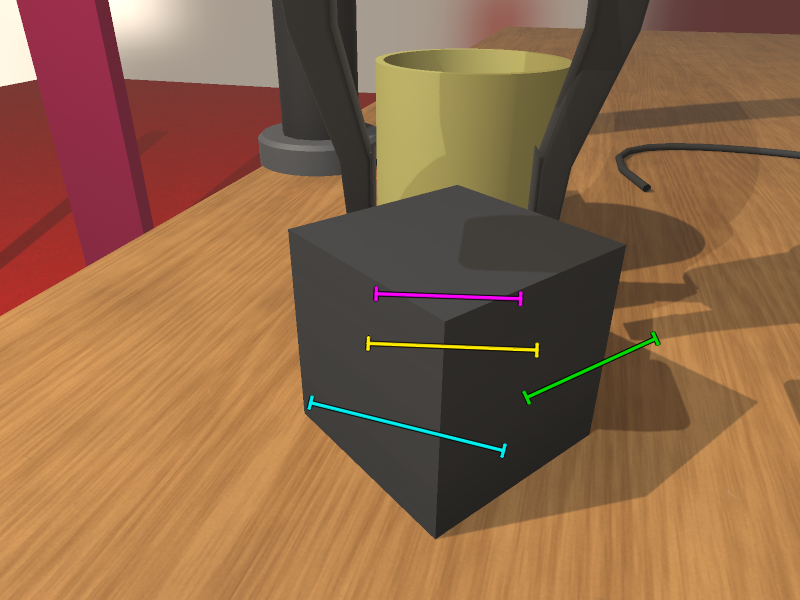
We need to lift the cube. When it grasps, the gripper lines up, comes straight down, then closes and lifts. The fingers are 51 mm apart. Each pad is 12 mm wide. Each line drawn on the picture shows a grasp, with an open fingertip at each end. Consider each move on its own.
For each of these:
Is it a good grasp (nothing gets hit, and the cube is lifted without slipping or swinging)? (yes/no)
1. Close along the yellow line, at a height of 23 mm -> no
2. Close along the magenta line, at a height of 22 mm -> no
